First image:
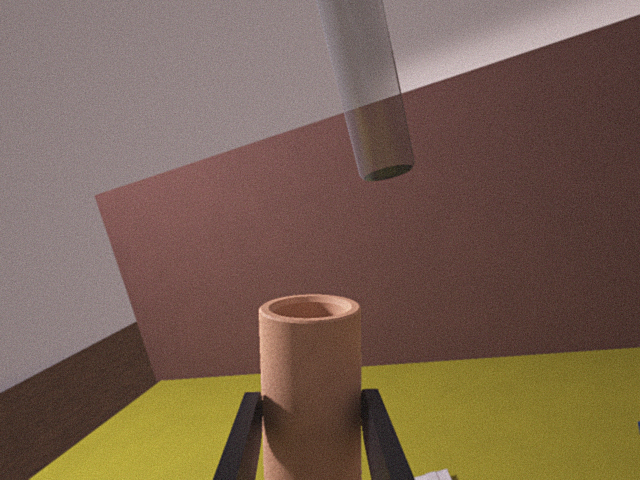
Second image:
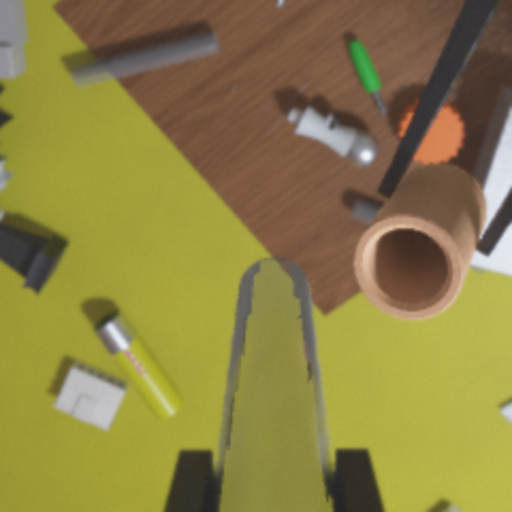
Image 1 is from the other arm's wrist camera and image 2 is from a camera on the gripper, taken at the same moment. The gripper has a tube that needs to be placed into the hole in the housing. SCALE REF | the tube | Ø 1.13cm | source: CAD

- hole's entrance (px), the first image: x=310, y=306
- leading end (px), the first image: x=387, y=172
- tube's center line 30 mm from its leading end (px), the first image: x=351, y=11
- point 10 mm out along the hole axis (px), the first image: x=309, y=256
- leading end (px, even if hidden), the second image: x=274, y=290
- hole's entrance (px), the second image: x=406, y=268
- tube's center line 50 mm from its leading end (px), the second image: x=274, y=443
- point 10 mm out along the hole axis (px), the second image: x=395, y=289
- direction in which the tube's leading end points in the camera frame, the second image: [-0.03, -0.13, 0.99]
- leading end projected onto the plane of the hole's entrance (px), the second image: x=322, y=236
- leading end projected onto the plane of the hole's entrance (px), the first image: x=387, y=300
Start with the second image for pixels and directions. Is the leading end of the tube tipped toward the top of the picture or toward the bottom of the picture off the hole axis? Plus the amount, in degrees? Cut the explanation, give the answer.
down, 5 degrees
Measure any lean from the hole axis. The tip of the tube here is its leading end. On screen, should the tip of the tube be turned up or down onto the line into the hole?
up
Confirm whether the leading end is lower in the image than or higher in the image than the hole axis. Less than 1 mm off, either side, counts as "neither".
higher
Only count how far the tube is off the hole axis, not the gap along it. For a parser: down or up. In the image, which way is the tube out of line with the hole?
up
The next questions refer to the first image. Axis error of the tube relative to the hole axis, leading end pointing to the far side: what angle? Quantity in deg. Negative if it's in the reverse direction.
15
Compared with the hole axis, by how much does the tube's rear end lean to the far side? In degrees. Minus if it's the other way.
-15
